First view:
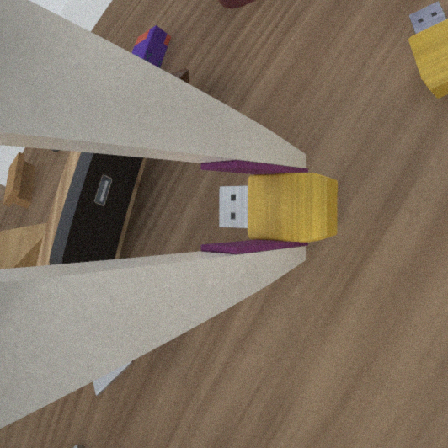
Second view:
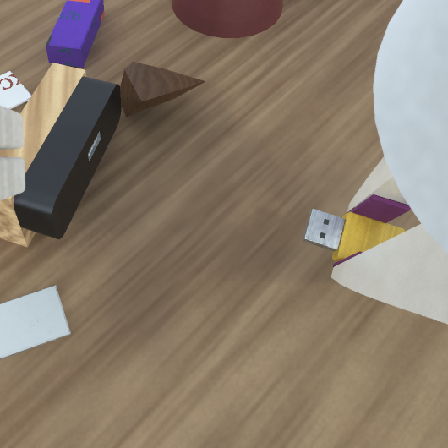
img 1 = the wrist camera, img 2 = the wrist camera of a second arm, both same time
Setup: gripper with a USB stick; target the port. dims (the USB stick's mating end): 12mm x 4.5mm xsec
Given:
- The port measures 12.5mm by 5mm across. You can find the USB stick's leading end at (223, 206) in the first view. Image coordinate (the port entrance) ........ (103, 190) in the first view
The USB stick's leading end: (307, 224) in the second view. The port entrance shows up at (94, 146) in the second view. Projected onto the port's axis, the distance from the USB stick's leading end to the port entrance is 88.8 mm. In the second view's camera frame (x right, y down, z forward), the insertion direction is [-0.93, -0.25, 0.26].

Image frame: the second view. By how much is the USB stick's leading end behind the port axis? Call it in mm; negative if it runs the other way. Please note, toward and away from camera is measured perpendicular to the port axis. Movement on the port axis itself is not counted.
-7.2
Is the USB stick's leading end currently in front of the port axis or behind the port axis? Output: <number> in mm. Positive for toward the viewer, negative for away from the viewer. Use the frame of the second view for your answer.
7.2
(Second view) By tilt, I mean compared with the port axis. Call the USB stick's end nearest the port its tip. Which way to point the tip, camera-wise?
Away from the camera.
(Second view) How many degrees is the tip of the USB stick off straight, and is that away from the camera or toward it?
5.1°, toward the camera
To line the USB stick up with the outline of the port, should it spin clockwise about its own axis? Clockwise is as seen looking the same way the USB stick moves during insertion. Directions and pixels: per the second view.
yes
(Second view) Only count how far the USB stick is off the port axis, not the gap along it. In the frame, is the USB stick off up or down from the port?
down
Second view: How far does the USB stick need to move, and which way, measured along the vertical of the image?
7.9 mm toward the top
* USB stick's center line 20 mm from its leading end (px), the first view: (277, 207)
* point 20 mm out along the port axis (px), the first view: (124, 187)
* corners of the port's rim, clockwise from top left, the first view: (102, 174), (111, 179), (103, 205), (94, 201)
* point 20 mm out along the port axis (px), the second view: (139, 158)
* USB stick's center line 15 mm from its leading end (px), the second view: (348, 238)
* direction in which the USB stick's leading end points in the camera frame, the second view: [-0.93, -0.31, 0.17]
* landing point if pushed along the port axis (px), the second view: (84, 163)
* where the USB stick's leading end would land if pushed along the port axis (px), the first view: (94, 211)
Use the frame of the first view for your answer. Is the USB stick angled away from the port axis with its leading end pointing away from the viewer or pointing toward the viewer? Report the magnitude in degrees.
5.6° toward
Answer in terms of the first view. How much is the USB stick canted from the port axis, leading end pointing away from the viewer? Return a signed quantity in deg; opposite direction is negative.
-5.6
